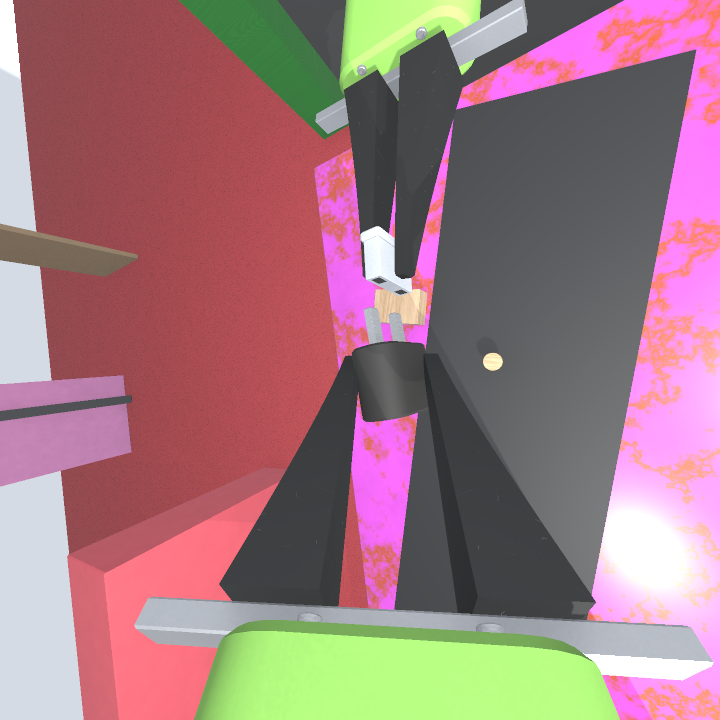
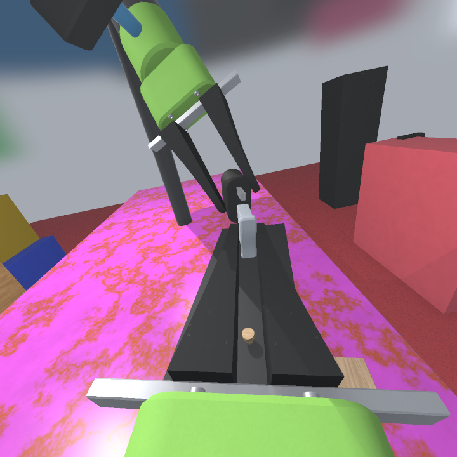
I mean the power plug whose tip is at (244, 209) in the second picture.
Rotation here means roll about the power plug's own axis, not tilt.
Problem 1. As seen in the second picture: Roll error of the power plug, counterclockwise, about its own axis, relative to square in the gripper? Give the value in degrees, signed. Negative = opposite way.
-31
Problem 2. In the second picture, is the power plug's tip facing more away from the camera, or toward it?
Toward
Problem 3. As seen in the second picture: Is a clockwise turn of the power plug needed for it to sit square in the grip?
No
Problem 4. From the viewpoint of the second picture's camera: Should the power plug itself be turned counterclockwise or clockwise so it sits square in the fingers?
Counterclockwise
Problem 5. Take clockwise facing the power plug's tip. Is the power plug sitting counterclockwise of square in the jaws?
No
